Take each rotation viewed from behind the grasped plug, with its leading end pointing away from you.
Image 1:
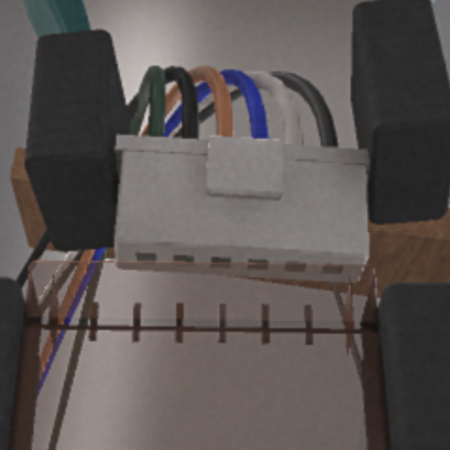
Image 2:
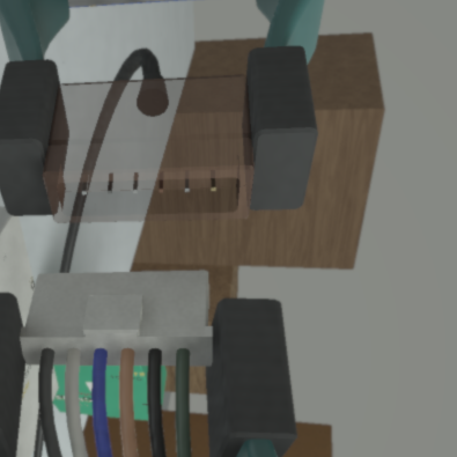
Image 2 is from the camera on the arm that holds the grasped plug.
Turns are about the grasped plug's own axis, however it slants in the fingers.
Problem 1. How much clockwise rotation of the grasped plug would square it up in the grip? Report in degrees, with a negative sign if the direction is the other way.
8
